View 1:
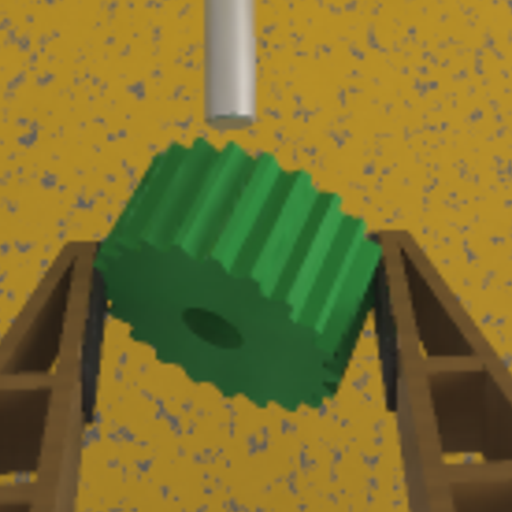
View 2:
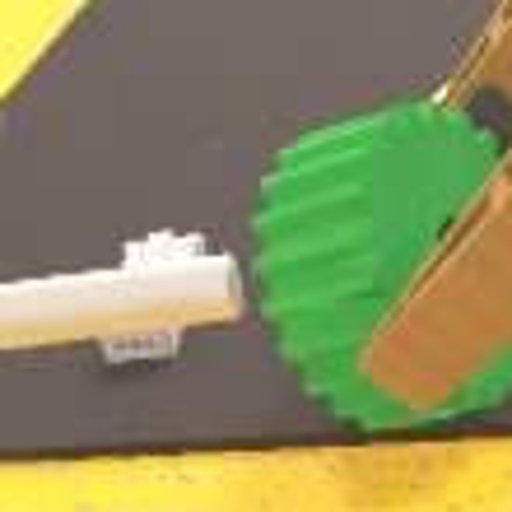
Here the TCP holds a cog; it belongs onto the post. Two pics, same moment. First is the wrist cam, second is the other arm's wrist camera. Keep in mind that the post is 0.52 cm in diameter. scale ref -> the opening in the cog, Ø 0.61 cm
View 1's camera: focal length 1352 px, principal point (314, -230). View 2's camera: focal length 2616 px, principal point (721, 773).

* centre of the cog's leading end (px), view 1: (263, 225)
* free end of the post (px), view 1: (230, 124)
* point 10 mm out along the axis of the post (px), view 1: (231, 229)
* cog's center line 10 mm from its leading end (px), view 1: (218, 316)
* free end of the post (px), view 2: (237, 285)
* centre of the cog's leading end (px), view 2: (355, 283)
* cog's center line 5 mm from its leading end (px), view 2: (401, 270)
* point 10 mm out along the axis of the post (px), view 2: (357, 269)
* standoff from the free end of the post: 9.2 mm
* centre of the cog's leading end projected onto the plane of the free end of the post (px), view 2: (246, 297)
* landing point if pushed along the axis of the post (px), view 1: (261, 130)

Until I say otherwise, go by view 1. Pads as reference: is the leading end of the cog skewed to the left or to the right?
right

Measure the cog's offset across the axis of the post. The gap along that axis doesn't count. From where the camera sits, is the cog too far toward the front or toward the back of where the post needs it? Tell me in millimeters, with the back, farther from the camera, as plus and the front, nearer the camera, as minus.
+2.5 mm

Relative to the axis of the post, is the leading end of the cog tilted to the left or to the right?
right

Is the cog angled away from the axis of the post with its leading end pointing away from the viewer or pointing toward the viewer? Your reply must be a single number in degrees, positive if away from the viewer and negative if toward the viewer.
20

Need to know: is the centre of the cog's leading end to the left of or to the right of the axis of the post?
right

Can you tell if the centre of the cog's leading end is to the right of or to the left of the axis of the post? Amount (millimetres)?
right, 3.0 mm
